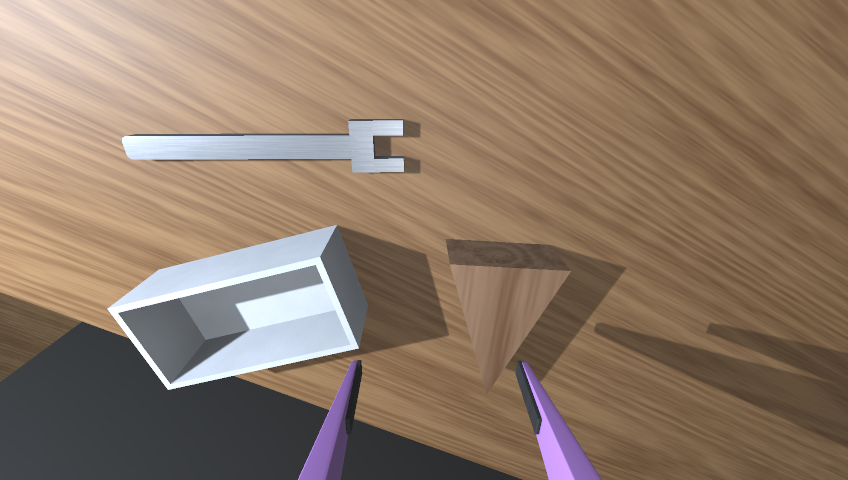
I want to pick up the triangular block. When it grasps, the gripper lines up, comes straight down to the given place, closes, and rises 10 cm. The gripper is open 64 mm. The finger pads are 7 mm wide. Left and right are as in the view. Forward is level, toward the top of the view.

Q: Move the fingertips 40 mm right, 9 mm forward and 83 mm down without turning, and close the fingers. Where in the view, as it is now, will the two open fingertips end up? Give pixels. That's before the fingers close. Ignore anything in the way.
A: (445, 254) and (549, 255)

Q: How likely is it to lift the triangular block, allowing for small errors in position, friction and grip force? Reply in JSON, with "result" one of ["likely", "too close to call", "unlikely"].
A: {"result": "too close to call"}

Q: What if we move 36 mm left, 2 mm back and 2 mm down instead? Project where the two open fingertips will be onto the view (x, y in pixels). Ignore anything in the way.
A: (276, 367) and (429, 367)

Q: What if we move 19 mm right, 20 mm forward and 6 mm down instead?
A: (408, 315) and (564, 316)

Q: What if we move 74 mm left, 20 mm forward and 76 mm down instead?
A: (249, 244) and (360, 245)

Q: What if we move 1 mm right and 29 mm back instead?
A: (369, 416) and (512, 416)
